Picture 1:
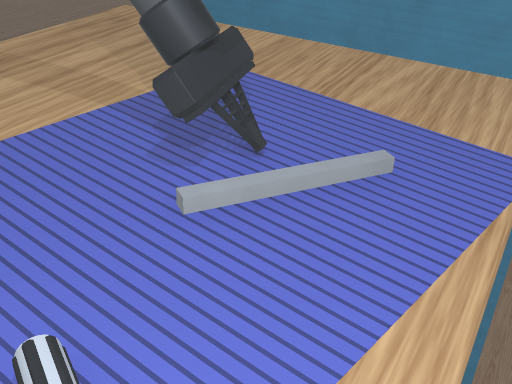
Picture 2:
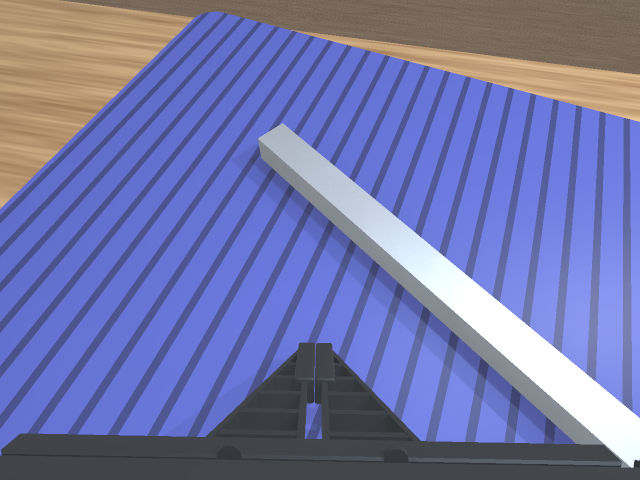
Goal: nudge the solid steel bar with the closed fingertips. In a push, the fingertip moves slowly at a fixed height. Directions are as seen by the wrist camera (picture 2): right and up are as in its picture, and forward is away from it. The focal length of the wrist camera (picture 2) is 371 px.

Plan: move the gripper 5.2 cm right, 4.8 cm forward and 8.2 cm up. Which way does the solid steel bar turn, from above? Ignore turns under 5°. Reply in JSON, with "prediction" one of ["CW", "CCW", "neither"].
{"prediction": "CW"}

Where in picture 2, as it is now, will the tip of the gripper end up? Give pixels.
(418, 165)
